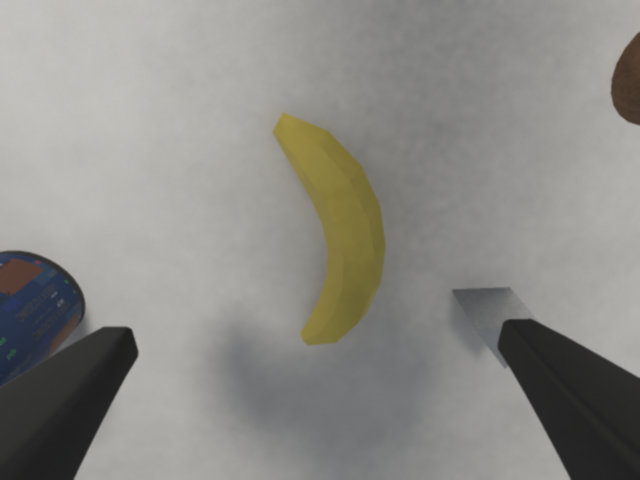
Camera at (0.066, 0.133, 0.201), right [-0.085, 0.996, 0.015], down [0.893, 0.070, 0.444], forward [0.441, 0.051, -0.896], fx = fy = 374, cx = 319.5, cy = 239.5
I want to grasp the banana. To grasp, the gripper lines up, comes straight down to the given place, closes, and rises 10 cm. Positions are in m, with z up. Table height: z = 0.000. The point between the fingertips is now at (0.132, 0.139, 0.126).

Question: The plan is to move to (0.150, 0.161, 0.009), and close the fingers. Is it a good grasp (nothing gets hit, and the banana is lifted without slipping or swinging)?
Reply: Yes

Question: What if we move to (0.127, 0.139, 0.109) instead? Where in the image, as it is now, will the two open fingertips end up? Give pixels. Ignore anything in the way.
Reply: (158, 288) and (479, 282)

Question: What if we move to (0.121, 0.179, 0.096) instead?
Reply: (299, 258) and (588, 253)

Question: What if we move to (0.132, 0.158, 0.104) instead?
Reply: (228, 294) and (527, 289)

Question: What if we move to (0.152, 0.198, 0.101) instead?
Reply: (348, 346) and (616, 341)

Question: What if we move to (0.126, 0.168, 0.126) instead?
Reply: (250, 330) and (617, 323)

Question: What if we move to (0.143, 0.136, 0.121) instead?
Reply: (139, 359) and (470, 353)
